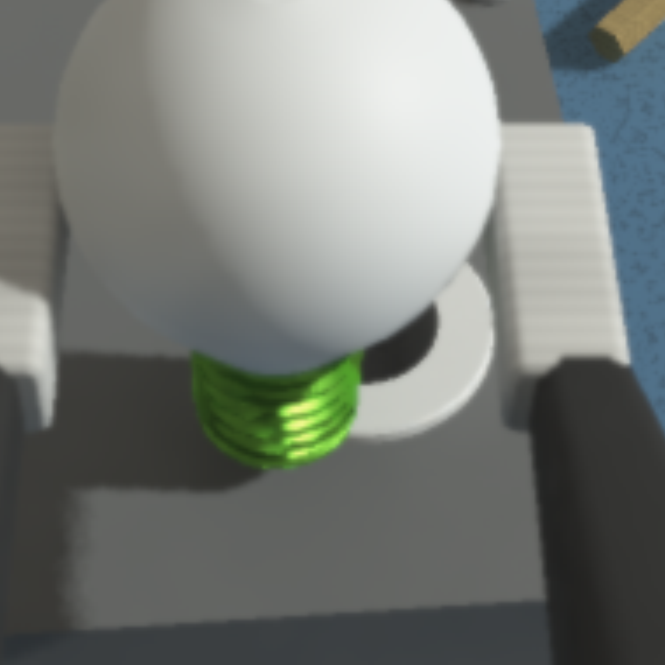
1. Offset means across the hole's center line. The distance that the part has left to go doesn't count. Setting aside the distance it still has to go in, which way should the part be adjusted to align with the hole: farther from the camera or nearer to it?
Farther
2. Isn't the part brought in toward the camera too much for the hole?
Yes
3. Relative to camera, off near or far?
Near
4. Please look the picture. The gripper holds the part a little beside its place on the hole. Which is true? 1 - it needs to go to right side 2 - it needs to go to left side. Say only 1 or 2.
1
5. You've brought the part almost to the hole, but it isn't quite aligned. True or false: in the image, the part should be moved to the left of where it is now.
False
